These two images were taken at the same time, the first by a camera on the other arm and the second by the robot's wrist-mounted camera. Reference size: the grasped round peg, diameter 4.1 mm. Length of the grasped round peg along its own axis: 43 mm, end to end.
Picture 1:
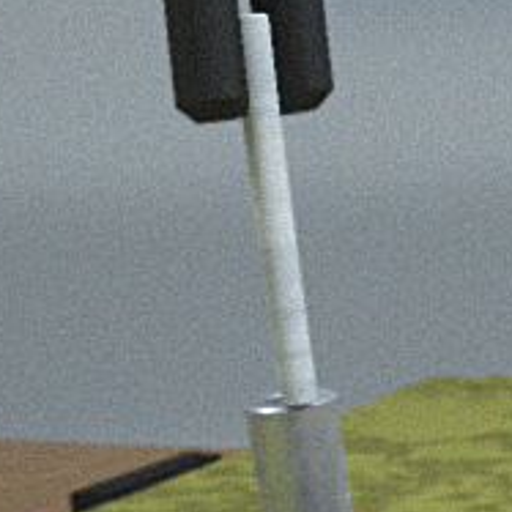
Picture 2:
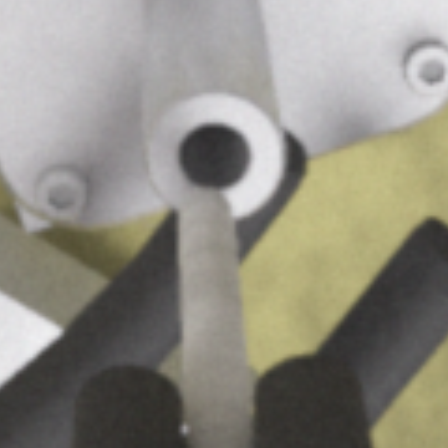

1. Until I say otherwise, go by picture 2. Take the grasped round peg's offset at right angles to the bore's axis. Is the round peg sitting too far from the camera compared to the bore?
Yes
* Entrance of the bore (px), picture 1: [289, 397]
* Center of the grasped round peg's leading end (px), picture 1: [299, 402]
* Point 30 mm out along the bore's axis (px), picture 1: [253, 136]
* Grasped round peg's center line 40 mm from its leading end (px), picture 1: [252, 41]
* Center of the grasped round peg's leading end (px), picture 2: [205, 212]
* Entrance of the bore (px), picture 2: [214, 157]
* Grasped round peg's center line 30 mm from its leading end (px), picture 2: [219, 419]
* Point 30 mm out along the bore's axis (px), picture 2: [230, 352]
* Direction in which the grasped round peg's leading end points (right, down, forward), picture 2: [0.00, -0.19, 0.98]
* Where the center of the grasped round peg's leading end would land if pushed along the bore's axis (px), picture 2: [205, 211]
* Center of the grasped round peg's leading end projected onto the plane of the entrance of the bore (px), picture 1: [300, 403]
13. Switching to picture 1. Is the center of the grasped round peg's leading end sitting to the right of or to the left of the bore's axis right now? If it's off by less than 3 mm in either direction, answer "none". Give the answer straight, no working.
none
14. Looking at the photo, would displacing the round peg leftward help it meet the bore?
Yes
